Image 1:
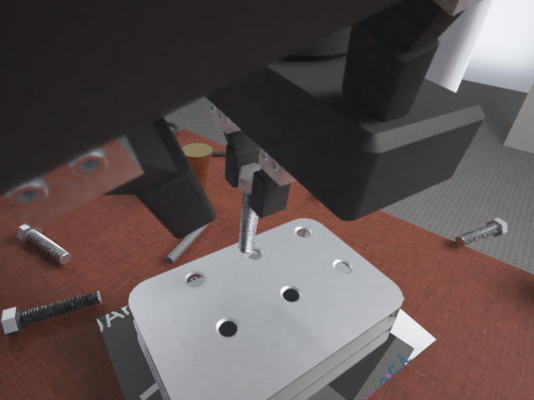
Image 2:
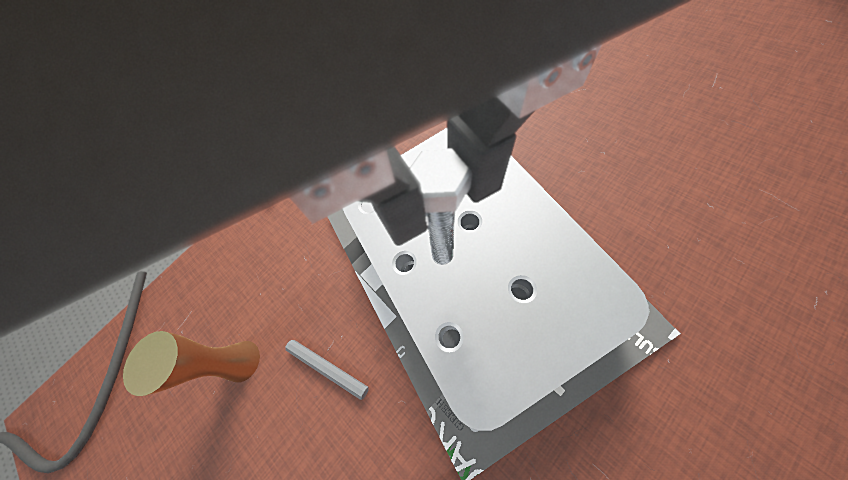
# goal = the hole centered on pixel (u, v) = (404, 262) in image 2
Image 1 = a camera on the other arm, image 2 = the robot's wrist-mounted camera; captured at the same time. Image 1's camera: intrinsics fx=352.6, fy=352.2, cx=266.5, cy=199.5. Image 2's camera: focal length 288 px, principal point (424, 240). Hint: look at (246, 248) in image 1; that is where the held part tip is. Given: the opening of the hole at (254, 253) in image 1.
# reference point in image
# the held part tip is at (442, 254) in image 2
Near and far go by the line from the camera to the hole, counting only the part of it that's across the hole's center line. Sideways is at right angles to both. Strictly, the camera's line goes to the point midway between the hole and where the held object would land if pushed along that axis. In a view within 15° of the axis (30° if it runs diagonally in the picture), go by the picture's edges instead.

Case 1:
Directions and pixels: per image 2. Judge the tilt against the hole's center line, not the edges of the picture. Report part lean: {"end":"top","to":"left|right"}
{"end":"top","to":"right"}

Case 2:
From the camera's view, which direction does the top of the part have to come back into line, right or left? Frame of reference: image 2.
Left

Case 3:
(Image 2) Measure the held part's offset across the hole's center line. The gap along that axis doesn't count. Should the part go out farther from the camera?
Yes

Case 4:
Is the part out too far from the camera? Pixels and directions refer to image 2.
No

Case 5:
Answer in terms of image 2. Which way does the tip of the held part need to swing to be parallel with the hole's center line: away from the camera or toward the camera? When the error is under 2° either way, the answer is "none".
none
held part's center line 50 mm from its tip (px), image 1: (253, 183)
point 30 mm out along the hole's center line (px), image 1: (255, 220)
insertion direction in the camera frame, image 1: [-0.05, 0.82, 0.57]
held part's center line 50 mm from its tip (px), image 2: (439, 188)
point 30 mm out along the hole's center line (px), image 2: (389, 242)
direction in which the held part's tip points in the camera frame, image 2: [0.08, 0.43, 0.90]
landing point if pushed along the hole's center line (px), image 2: (448, 272)
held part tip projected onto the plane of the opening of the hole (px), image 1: (245, 279)
